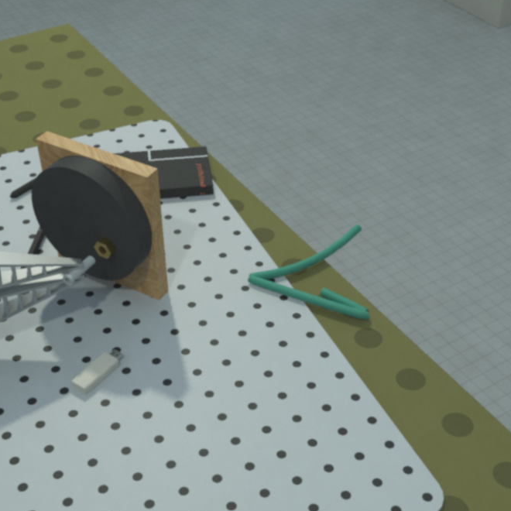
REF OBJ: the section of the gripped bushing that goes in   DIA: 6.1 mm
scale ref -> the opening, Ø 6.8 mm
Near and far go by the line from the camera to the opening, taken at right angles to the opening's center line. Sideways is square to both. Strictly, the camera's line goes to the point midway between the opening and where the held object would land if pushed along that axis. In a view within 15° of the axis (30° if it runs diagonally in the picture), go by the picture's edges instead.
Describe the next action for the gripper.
It's lined up and straight, so slide it straight in.
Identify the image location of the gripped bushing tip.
(91, 259)
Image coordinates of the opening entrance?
(102, 250)
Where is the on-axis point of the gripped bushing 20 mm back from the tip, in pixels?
(72, 276)
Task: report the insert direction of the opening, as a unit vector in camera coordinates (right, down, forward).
[0.50, -0.56, 0.66]
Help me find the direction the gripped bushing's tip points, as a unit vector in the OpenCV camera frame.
[0.50, -0.56, 0.66]
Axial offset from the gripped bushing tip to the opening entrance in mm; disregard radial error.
11.7 mm
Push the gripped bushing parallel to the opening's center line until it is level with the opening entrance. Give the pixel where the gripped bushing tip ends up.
(102, 250)
